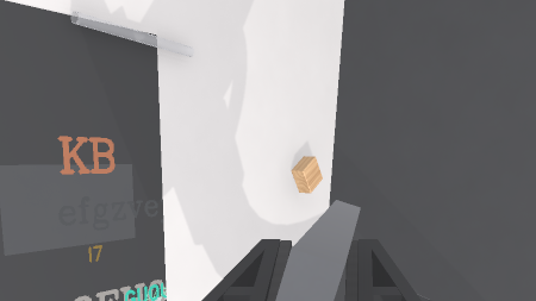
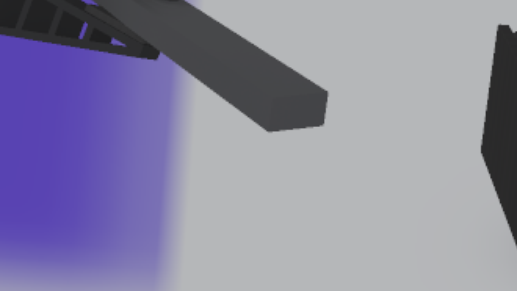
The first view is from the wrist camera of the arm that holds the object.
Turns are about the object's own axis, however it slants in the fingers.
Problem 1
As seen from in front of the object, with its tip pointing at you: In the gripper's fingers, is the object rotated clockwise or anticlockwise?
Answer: anticlockwise
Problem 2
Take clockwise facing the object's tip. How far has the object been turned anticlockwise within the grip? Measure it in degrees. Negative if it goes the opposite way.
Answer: +18
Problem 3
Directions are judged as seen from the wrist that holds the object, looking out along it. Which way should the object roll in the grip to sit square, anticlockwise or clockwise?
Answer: anticlockwise
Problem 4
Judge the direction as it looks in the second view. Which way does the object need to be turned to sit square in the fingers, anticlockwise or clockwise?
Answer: clockwise
